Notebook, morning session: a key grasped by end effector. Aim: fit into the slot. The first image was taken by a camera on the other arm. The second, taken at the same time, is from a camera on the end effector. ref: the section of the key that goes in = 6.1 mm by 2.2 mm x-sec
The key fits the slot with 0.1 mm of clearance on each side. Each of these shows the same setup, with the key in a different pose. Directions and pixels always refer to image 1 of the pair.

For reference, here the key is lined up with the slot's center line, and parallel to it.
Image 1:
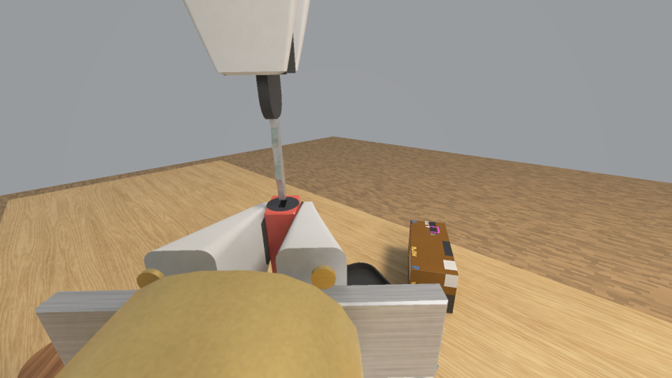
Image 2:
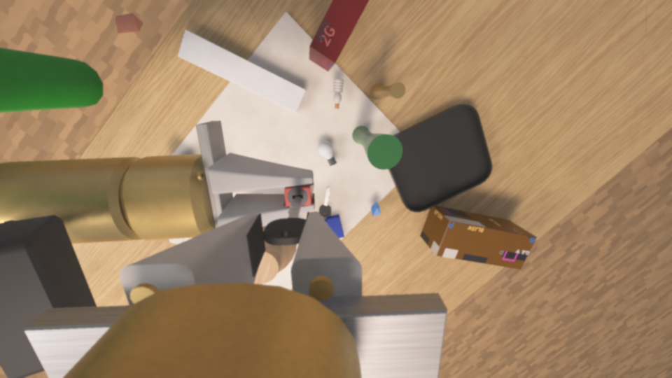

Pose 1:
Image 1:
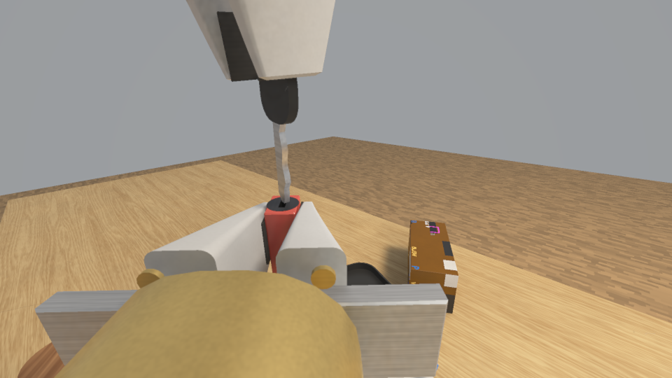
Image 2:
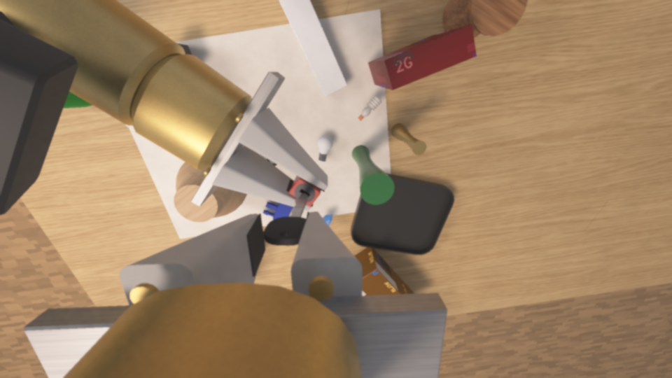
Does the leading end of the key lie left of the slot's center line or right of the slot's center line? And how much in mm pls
right, 1 mm
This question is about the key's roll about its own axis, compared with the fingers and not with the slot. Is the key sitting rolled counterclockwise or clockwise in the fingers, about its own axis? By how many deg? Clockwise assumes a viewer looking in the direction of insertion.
clockwise, 1°
